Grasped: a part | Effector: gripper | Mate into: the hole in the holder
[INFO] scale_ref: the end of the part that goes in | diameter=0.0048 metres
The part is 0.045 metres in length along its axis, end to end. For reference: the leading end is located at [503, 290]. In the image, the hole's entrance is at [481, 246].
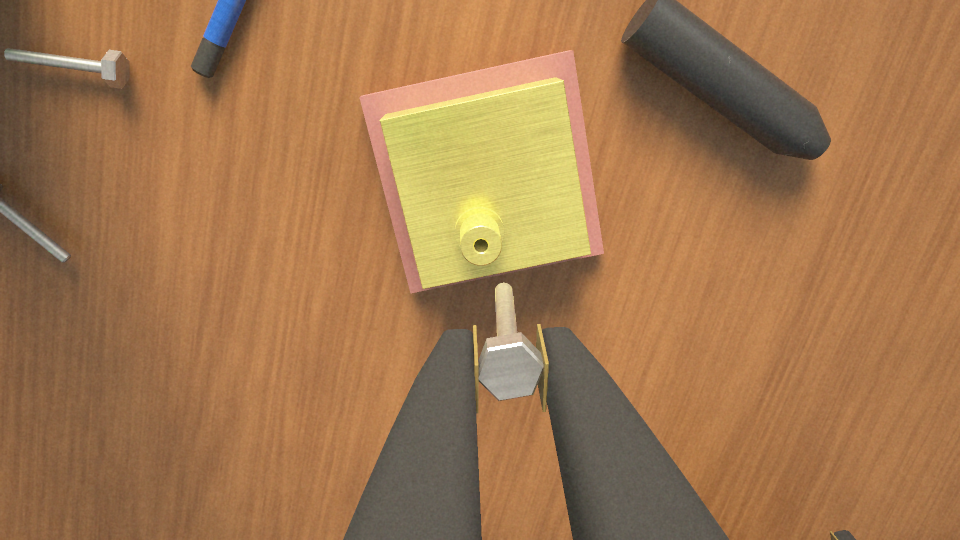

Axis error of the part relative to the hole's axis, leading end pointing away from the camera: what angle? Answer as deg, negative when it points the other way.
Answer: -1
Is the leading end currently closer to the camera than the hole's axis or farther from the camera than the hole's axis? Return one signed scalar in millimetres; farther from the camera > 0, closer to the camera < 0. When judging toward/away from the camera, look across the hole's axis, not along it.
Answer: -8.8
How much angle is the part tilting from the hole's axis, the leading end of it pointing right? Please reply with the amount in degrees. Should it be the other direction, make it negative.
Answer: 2
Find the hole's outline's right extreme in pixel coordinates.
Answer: [488, 245]
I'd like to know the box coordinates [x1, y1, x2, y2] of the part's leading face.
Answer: [497, 284, 510, 296]
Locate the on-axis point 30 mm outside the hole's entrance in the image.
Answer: [484, 272]
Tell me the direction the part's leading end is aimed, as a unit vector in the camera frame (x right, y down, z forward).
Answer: [0.00, -0.35, 0.94]
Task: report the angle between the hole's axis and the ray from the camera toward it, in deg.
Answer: 17°
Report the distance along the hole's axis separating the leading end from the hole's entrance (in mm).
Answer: 70.6 mm
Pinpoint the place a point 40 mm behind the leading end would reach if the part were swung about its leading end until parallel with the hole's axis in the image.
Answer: [516, 357]
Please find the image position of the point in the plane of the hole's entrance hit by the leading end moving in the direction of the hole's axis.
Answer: [490, 221]
